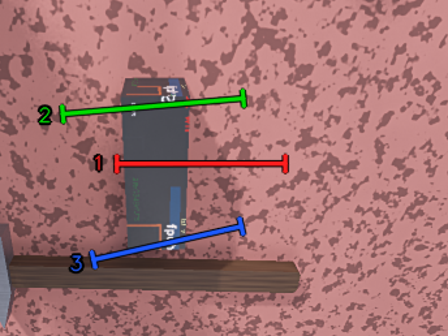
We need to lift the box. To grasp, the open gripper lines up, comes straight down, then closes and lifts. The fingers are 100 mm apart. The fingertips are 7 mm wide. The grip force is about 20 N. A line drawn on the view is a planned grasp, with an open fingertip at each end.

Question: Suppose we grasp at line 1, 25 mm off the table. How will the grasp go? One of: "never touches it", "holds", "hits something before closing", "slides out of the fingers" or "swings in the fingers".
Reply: holds
